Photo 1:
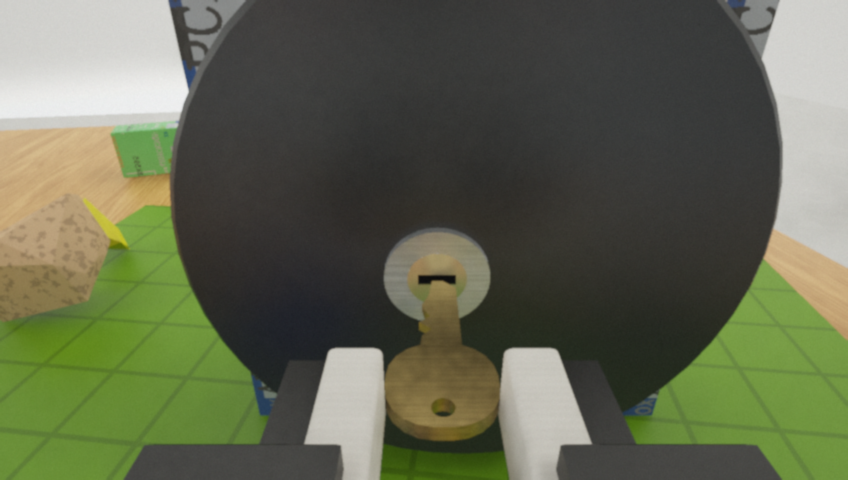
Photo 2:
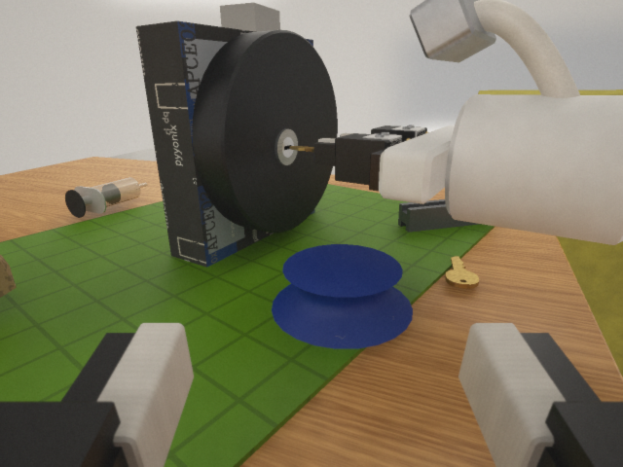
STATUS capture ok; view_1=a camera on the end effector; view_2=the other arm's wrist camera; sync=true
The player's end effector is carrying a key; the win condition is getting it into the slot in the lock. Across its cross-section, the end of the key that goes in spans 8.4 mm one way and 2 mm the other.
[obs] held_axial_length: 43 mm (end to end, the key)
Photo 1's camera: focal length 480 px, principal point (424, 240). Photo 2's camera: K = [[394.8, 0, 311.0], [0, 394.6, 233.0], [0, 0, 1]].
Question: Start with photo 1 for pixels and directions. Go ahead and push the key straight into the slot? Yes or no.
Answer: Yes. It's lined up and straight, so slide it straight in.
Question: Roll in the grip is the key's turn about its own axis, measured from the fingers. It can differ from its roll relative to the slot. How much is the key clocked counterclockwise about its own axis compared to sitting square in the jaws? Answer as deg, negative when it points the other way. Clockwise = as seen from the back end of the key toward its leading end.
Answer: 0
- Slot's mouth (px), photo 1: (437, 279)
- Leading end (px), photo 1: (437, 284)
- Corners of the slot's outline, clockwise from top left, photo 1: (418, 274), (456, 274), (455, 284), (418, 284)
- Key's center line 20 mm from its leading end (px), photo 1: (439, 339)
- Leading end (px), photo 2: (290, 147)
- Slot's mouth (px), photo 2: (288, 147)
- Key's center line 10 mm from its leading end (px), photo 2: (302, 148)
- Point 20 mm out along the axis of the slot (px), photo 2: (311, 149)
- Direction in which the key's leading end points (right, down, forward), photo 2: [-0.85, -0.18, 0.50]
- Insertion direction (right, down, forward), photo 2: [-0.85, -0.18, 0.50]
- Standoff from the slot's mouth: 2.1 mm
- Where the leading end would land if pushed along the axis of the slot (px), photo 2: (288, 147)
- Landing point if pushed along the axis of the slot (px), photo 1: (437, 279)
